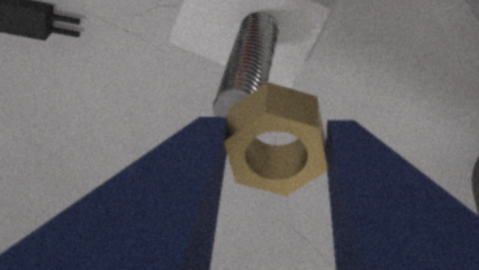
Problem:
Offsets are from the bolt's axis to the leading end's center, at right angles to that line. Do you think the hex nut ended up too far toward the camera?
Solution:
Yes
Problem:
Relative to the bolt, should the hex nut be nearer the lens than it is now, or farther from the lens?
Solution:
Farther
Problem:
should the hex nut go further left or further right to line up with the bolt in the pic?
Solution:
further left
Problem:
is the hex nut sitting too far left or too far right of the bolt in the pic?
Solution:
too far right
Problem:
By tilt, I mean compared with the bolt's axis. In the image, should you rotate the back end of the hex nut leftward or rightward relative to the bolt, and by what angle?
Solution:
Leftward, 6°
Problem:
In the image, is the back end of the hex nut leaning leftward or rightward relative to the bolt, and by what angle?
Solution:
Rightward, 6°
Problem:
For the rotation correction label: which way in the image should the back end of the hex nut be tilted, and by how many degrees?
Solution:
Left, 6°
